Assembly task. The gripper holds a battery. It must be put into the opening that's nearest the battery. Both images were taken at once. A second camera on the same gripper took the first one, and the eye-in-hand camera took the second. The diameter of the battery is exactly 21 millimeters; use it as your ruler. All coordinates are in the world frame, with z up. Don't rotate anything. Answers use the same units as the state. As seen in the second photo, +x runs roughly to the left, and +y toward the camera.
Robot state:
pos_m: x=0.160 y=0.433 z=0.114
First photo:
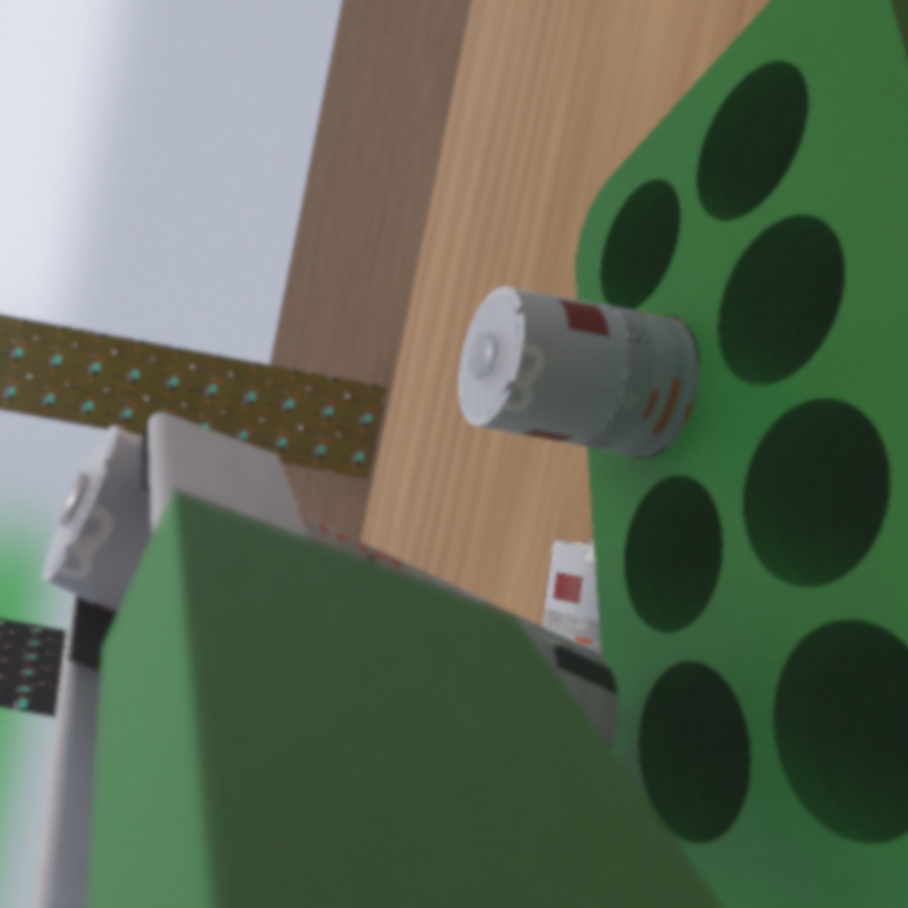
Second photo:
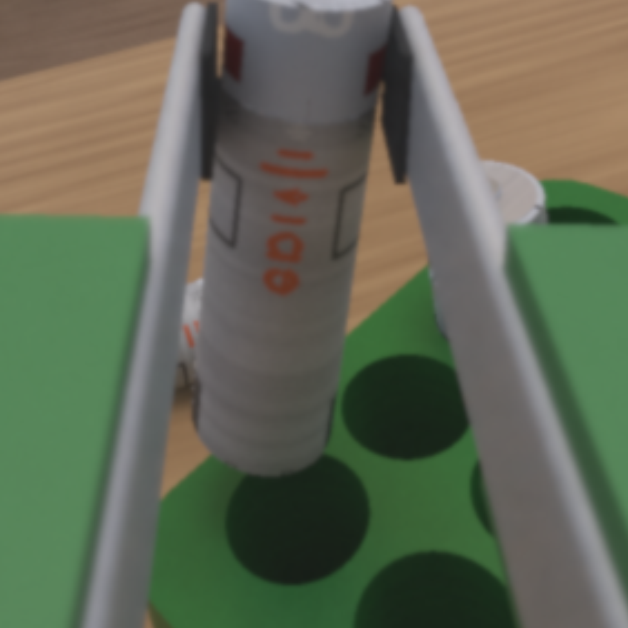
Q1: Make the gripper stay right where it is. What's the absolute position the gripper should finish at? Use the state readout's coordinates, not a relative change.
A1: x=0.160 y=0.433 z=0.114
